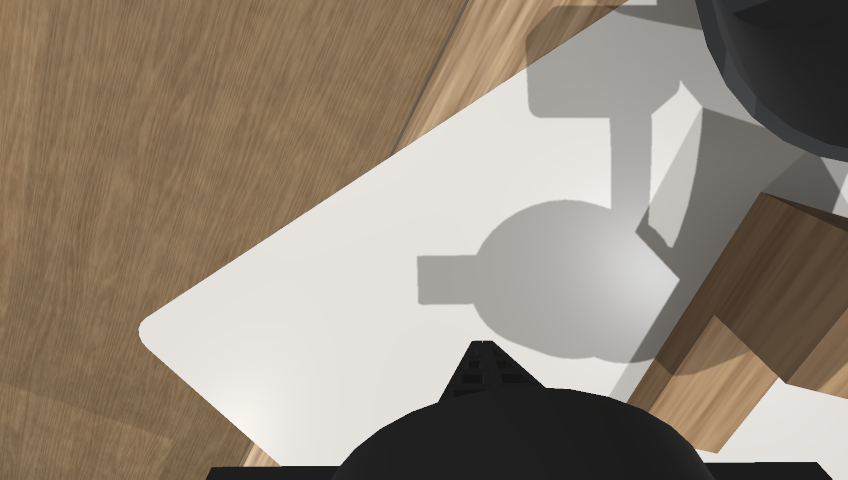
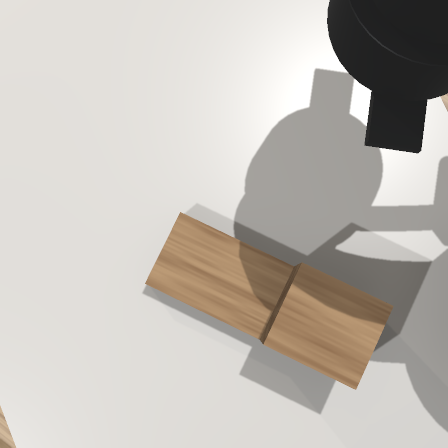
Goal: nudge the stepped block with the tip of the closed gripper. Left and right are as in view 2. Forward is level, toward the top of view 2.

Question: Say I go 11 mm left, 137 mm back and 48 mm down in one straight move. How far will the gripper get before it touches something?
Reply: About 111 mm
